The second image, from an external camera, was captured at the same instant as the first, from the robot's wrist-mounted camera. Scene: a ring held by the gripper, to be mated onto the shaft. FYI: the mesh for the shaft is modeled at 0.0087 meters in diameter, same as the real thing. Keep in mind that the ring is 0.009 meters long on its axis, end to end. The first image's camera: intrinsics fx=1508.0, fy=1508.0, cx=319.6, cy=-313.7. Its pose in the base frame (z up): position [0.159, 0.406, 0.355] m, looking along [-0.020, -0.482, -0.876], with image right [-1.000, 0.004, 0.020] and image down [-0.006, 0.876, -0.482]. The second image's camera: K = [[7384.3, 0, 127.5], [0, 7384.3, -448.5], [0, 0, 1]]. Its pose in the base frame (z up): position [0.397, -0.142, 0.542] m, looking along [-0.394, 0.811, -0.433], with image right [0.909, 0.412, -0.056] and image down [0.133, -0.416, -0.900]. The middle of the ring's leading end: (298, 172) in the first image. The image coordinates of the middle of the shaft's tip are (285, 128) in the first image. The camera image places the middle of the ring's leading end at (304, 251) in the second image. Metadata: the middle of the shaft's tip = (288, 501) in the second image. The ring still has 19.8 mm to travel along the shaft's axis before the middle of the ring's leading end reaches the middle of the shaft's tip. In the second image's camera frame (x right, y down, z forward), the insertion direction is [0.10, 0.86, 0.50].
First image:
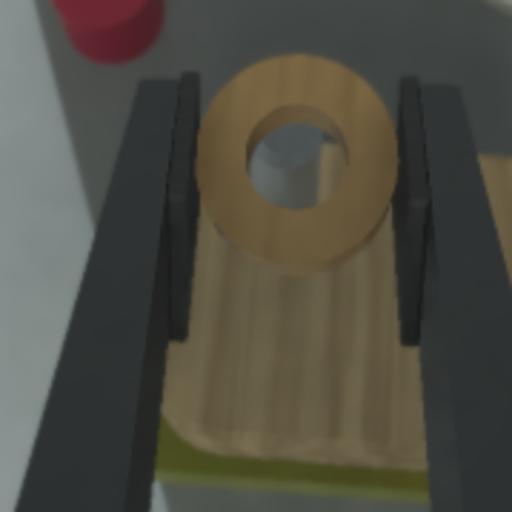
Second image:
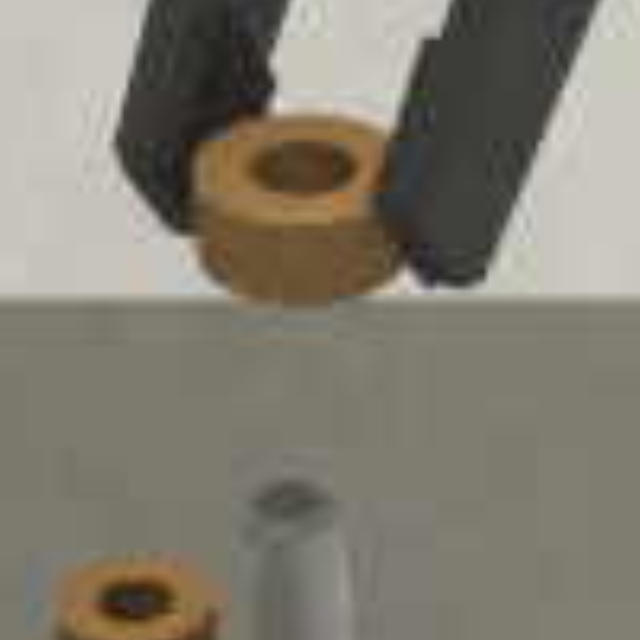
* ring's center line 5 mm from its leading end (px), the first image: (297, 163)
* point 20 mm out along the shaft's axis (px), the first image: (287, 67)
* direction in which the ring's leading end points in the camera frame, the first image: [0.01, 0.47, 0.88]
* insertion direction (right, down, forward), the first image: [-0.03, 0.56, 0.83]
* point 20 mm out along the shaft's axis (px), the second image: (268, 322)
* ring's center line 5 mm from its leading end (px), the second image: (303, 202)
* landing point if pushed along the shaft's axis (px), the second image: (323, 427)
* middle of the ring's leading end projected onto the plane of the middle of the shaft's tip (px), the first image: (295, 225)

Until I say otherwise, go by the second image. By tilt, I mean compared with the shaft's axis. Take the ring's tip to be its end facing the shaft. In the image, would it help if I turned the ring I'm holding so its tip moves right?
Yes

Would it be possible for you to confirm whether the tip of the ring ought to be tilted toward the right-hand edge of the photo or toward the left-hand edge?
It ought to be tilted toward the right-hand edge.

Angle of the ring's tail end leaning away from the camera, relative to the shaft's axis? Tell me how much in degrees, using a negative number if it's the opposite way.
4.5

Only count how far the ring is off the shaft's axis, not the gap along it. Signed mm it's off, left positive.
-3.9 mm

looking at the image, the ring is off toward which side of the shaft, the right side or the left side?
the right side

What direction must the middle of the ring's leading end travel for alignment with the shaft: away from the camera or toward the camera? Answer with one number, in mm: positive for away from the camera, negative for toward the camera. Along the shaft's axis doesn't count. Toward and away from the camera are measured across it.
-10.3

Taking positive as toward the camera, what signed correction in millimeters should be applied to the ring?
+10.3 mm

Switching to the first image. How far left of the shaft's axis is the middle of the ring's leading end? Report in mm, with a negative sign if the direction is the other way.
-1.5

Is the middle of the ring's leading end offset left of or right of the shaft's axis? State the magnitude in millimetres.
right, 1.5 mm

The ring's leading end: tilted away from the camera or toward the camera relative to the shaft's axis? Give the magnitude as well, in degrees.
away, 6.1°

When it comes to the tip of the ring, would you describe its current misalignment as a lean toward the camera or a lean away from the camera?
Away

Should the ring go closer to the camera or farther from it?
Farther

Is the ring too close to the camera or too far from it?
Too close
